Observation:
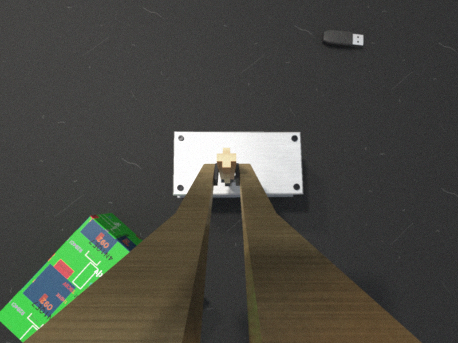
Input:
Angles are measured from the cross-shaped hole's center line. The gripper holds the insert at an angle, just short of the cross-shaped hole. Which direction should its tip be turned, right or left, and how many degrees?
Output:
Left, 3 degrees
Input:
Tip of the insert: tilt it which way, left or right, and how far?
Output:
3° to the left
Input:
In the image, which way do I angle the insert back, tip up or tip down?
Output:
Tip up
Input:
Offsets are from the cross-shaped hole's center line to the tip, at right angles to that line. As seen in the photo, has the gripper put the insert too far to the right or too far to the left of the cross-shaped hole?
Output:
It has put it too far to the left.
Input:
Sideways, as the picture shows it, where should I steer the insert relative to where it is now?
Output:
Further right
